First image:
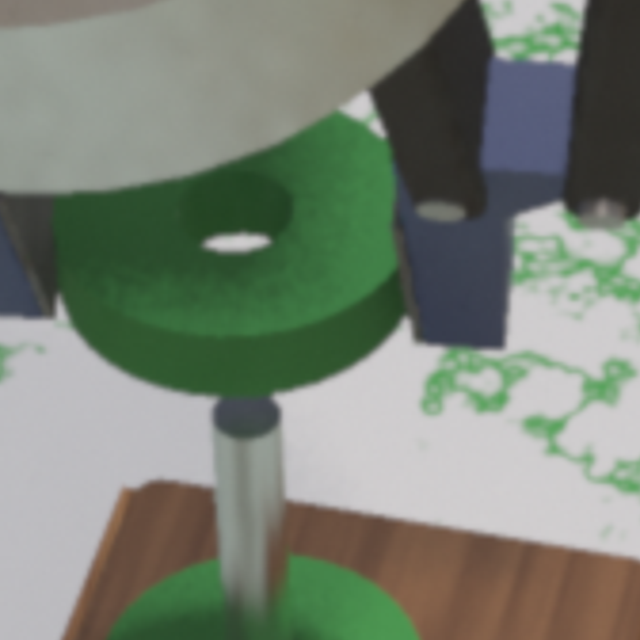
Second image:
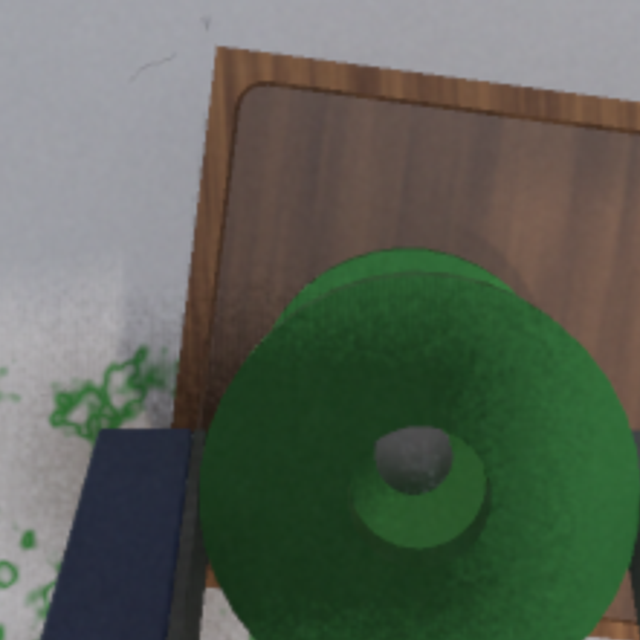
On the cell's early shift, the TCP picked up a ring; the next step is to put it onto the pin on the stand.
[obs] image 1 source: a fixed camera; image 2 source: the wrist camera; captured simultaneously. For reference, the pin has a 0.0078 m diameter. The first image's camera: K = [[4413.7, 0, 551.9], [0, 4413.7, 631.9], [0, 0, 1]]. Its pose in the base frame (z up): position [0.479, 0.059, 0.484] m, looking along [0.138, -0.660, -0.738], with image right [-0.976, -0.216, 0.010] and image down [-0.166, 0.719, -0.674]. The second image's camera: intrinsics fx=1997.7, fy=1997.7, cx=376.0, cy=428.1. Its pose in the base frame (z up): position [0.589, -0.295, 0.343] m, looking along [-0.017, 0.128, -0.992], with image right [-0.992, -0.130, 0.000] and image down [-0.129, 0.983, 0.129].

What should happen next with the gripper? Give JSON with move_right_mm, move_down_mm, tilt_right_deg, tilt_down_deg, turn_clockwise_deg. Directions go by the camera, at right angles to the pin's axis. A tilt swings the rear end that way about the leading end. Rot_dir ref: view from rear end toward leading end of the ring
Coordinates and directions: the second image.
{"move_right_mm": 0.0, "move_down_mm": 0.7, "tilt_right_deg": 0, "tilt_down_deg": 0, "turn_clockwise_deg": 0}
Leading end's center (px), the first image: (239, 274)
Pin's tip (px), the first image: (246, 414)
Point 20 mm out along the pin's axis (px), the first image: (238, 279)
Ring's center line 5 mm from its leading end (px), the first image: (237, 239)
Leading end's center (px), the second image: (417, 481)
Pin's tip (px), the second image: (414, 456)
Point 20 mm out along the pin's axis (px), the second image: (418, 488)
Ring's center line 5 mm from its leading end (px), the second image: (419, 490)
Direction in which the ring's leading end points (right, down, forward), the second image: [0.00, -0.13, 0.99]
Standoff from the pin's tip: 20.1 mm
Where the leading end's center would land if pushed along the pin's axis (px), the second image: (413, 450)
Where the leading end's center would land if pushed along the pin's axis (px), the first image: (246, 410)
